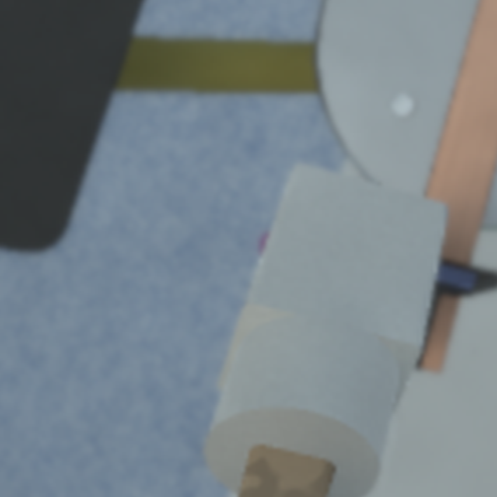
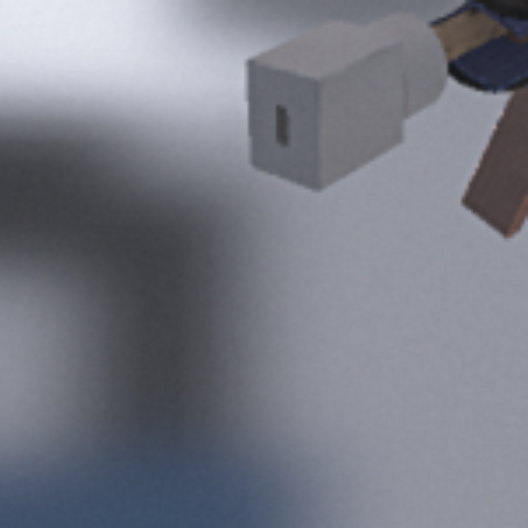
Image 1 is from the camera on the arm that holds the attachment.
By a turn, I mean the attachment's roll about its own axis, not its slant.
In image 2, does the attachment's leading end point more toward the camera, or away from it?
Toward
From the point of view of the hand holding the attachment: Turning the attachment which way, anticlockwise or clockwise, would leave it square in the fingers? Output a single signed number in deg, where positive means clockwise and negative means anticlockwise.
-22
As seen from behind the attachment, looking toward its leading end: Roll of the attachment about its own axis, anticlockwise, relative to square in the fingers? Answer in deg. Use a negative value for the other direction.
-22
